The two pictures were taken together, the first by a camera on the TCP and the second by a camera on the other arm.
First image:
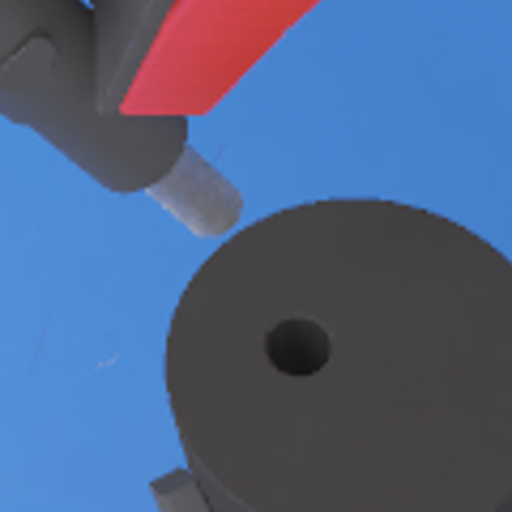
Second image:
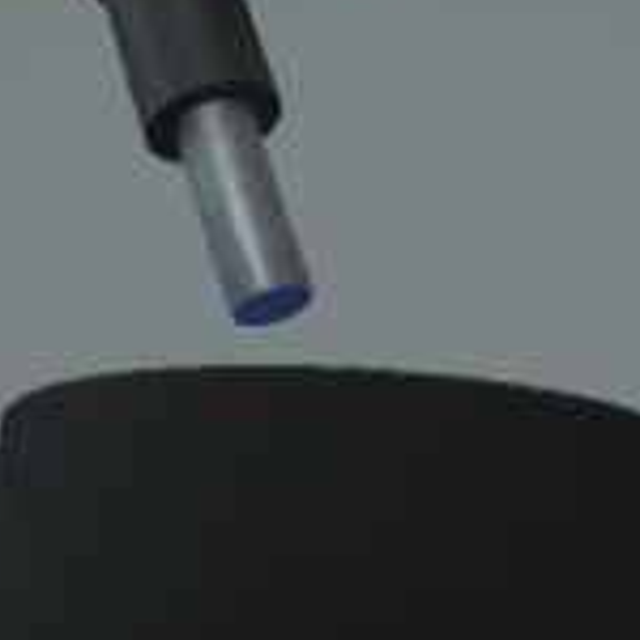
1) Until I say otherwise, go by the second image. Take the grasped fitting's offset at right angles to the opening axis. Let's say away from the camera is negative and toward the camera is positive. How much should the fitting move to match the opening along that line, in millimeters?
+13 mm
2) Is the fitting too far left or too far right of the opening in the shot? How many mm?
Left, 1 mm
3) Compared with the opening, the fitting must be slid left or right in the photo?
Right
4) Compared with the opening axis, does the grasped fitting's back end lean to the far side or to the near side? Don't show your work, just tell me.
Far side
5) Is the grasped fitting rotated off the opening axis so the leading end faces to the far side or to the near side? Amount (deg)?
8.8 deg to the near side
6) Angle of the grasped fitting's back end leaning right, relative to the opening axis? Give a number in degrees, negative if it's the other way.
-20.0
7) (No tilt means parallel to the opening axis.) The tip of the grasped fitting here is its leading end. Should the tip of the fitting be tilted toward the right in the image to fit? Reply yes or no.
no
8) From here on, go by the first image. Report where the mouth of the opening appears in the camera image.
[298, 345]
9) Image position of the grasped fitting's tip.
[215, 210]
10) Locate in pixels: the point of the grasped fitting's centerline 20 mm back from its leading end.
[126, 132]
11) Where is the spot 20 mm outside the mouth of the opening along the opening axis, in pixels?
[286, 259]
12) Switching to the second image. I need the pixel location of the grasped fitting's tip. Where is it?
[273, 306]
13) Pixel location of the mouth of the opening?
[281, 455]
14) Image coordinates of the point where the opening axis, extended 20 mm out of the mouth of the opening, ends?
[300, 179]
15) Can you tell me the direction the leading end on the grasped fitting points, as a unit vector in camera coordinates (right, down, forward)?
[0.30, 0.86, -0.40]
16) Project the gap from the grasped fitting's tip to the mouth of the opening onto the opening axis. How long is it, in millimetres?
14 mm
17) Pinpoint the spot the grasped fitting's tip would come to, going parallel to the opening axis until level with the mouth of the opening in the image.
[260, 482]
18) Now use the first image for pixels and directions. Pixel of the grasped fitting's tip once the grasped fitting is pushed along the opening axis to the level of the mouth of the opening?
[227, 270]
